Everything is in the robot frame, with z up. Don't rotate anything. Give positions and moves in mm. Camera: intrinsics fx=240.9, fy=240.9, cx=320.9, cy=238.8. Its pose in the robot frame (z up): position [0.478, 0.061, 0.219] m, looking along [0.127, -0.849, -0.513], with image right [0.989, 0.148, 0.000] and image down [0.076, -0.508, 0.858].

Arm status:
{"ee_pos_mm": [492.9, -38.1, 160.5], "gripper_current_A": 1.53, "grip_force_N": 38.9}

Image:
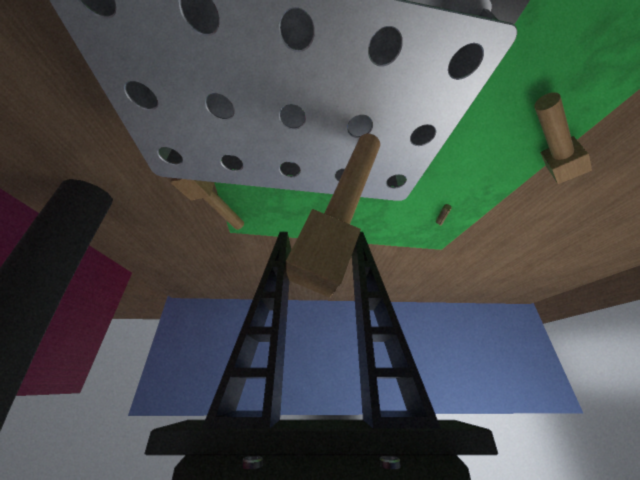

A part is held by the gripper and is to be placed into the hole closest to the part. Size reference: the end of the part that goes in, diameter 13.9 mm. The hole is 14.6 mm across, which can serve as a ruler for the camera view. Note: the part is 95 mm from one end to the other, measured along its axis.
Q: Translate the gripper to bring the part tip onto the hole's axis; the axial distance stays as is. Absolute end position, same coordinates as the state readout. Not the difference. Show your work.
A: Now at [492.9, -38.1, 160.5]
Move by [-6.8, 5.6, 0.0]
x: 492.9 - 6.8 = 486.1
y: -38.1 + 5.6 = -32.5
z: 160.5 + 0.0 = 160.5
Answer: [486.1, -32.5, 160.5]
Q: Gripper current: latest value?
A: 1.53 A
